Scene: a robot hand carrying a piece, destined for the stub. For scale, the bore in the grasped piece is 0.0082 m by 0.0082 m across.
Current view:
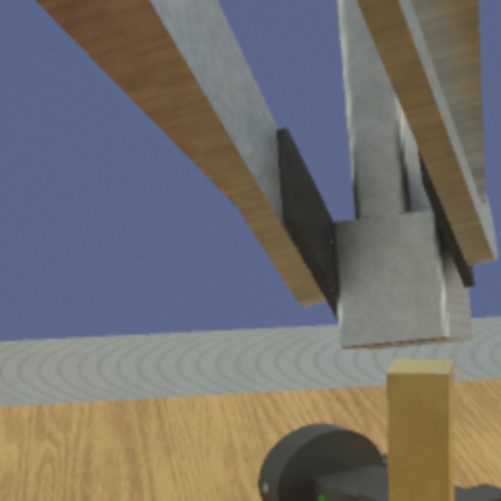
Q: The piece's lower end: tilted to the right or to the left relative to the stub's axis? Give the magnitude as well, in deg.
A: right, 4°

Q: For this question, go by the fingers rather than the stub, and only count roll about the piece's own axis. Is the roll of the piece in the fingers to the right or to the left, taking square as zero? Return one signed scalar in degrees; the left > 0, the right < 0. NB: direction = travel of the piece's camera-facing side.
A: 6

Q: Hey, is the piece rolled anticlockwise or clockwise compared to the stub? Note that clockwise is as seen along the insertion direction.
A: clockwise

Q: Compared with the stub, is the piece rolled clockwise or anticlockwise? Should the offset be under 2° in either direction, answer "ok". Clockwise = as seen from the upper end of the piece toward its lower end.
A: clockwise

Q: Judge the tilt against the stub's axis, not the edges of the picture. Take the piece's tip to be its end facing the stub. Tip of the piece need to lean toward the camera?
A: No

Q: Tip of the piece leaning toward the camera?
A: Yes

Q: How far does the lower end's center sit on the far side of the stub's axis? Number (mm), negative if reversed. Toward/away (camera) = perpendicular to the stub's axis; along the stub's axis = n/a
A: -11

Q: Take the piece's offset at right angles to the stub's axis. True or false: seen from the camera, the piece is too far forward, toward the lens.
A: True

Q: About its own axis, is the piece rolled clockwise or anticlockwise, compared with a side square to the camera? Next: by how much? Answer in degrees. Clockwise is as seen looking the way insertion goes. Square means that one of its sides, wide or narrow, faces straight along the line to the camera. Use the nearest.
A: clockwise, 15°
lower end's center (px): (408, 344)
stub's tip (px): (421, 366)
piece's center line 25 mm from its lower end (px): (390, 132)
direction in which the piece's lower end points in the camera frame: [0.08, 1.00, 0.04]
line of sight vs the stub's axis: 77°
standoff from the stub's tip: 5 mm
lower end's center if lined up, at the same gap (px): (420, 325)
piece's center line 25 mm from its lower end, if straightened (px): (405, 129)
